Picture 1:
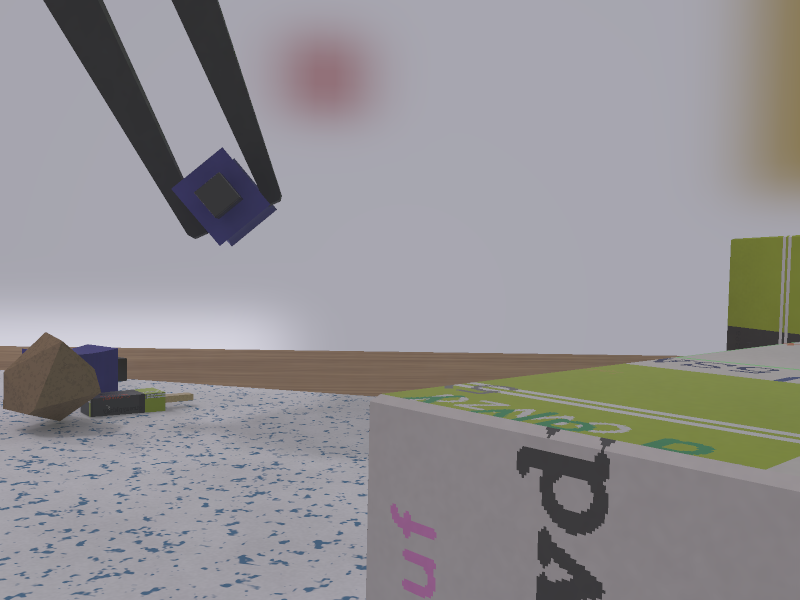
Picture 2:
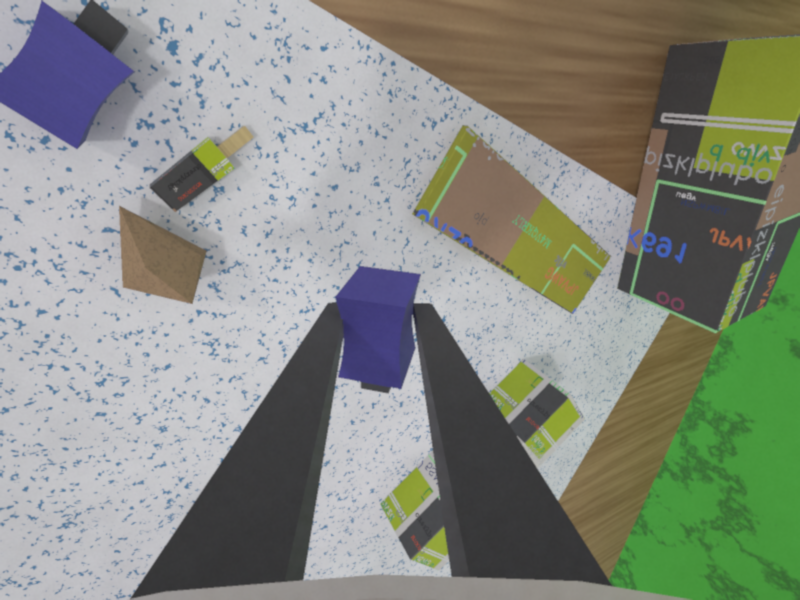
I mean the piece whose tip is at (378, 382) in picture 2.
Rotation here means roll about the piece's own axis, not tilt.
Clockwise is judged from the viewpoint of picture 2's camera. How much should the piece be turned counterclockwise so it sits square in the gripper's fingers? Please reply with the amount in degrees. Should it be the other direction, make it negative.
+15
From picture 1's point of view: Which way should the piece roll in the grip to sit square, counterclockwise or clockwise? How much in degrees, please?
15° clockwise
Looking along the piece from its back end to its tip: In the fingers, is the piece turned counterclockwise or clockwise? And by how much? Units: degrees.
15° clockwise
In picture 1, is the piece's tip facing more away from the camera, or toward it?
Toward
